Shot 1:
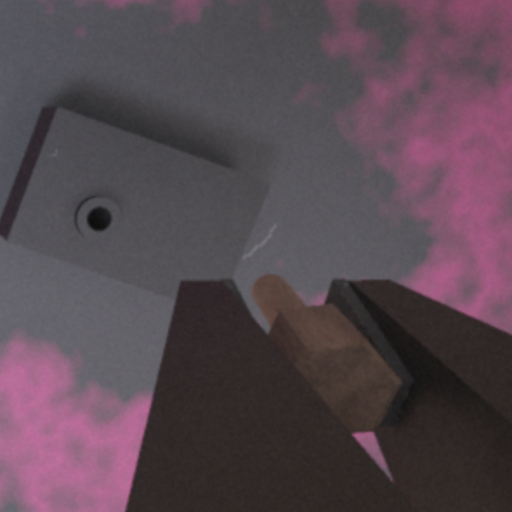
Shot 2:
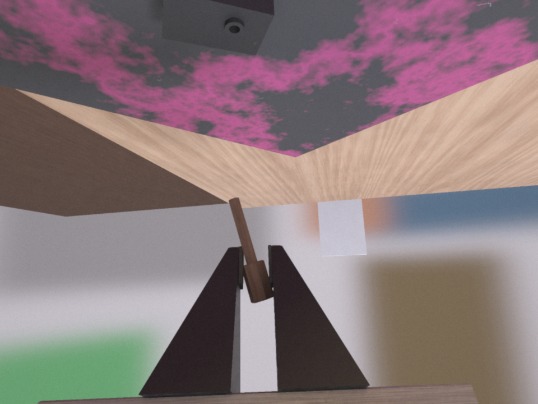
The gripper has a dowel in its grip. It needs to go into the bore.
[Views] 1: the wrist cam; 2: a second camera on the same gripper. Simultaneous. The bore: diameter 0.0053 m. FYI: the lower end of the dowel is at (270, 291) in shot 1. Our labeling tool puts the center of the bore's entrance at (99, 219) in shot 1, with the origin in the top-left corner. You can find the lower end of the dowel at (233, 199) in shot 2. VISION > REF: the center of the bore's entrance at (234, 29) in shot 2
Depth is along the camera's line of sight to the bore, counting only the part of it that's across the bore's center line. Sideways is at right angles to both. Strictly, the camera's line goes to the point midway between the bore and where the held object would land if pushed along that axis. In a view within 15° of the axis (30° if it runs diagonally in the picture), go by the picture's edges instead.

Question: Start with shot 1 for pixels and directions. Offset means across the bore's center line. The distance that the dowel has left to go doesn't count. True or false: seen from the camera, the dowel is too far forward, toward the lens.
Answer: False
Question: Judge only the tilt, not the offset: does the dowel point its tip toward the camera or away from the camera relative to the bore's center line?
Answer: Away
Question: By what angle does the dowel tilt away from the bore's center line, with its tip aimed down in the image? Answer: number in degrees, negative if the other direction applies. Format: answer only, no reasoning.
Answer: -7
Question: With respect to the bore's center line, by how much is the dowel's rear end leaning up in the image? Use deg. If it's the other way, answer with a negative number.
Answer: -7
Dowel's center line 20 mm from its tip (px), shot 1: (296, 328)
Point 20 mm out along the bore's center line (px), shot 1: (125, 230)
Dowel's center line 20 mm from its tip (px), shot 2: (246, 244)
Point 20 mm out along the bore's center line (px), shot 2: (235, 67)
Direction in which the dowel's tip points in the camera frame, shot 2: [-0.29, -0.93, 0.21]
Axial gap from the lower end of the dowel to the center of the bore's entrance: 82 mm
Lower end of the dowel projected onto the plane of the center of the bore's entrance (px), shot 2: (230, 29)
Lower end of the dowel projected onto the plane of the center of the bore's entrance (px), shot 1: (108, 219)
